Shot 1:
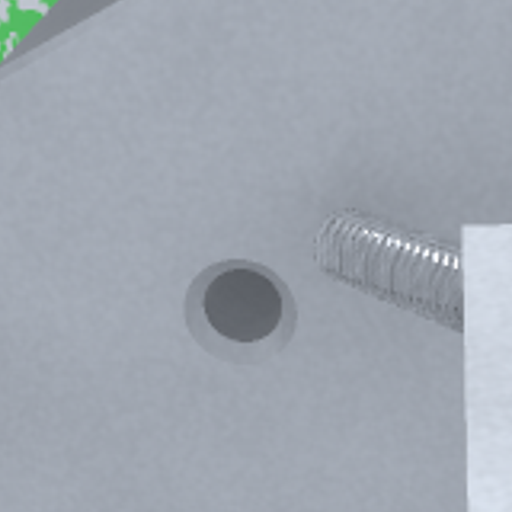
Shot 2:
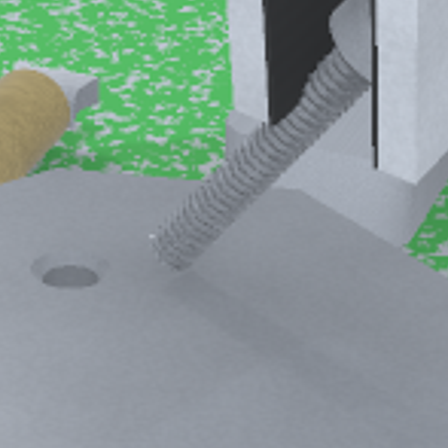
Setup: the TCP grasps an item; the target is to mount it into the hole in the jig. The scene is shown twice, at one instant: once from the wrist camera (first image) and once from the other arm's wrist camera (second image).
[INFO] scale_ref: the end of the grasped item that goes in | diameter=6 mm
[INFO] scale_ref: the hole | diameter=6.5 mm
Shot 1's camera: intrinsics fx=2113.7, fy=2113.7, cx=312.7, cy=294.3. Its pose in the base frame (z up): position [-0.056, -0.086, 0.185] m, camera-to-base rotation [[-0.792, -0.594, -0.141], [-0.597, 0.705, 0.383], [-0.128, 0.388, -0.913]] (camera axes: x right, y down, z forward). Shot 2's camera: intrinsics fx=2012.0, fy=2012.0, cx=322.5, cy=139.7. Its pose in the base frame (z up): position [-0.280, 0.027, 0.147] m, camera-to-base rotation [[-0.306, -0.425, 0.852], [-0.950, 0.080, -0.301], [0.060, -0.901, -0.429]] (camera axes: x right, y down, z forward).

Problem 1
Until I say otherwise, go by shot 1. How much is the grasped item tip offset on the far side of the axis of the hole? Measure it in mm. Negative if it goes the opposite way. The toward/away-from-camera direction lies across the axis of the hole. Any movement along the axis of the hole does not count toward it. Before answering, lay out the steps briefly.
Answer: Shot 1: tip at (344, 243), hole at (240, 312)
Shot 2: tip at (169, 251), hole at (70, 268)
Let g be the gap along the axis, d the offset away from shot 1's camera, and s the offset to the right in shot 1
s ≈ 6.0 mm
In shot 1 it looks -8.1 mm out along the axis: 0.43 g + 0.9 d - 0.04 s = -8.1
In shot 2 it looks 2.0 mm out along the axis: 0.87 g - 0.25 d - 0.42 s = 2.0
Solving: g = 2.4 mm, d = -9.9 mm
Final answer: -9.9
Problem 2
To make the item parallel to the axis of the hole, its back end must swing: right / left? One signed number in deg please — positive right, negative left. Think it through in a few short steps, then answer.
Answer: Tip at (344, 243)
10 mm back along its center line: (410, 269)
If it were straight, that would be at (329, 293)
The difference has a component of 68.4 px right
At about 13.46 px/mm, that's 68.4 / 13.46 = 5.1 mm
Its back end leans asin(5.1 / 10) = 31° that way, so its tip points left
Final answer: -31
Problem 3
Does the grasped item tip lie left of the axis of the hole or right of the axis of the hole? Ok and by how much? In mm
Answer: 6.0 mm right
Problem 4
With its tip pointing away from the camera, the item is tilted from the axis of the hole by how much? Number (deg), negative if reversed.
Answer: 22
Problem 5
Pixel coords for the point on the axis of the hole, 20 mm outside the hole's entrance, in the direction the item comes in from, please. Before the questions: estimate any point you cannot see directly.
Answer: (196, 421)
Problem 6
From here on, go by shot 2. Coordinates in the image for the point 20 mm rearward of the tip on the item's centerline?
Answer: (269, 150)
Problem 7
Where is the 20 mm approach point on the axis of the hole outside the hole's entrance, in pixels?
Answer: (71, 114)
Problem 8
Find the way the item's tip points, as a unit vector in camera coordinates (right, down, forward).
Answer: [-0.61, 0.60, 0.53]
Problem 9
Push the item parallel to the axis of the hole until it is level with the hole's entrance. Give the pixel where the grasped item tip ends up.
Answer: (168, 269)
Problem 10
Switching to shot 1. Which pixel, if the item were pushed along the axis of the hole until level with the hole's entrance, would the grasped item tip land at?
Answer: (348, 232)
